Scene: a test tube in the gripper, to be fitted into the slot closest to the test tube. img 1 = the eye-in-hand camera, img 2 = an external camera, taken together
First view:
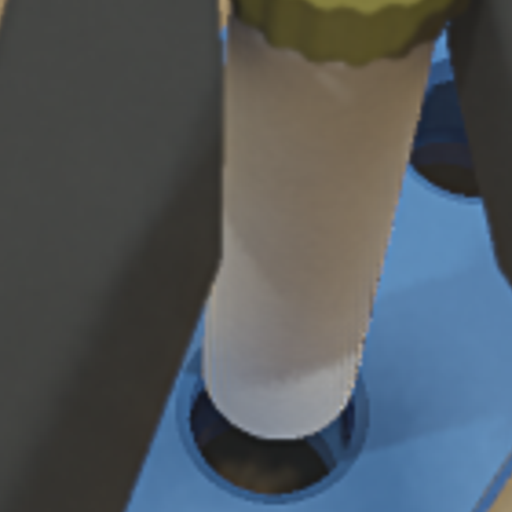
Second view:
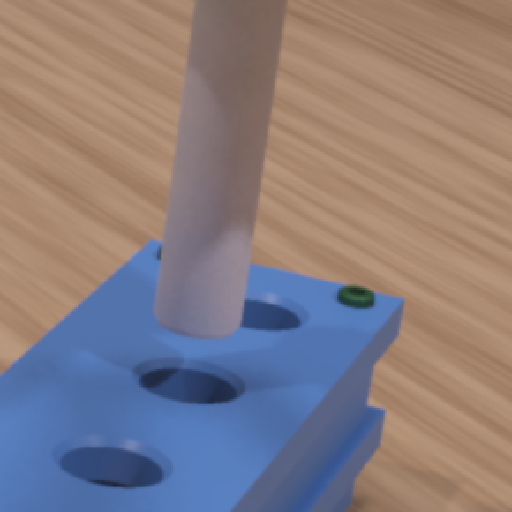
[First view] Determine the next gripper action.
It's lined up and straight, so push it straight in.
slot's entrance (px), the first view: (272, 409)
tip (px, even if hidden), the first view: (278, 369)
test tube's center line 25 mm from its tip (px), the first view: (299, 238)
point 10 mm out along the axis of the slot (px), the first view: (279, 365)
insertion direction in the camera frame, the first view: [-0.01, 0.45, 0.89]
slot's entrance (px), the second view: (188, 380)
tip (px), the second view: (196, 323)
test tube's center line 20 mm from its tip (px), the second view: (216, 176)
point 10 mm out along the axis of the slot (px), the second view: (198, 308)
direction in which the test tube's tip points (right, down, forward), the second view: [-0.06, 0.93, 0.36]
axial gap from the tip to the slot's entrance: 7.8 mm
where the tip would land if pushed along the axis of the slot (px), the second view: (188, 379)
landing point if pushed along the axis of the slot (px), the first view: (273, 403)
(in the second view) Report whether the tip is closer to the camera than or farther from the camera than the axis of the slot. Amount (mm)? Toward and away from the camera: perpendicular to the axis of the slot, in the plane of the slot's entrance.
0.4 mm farther
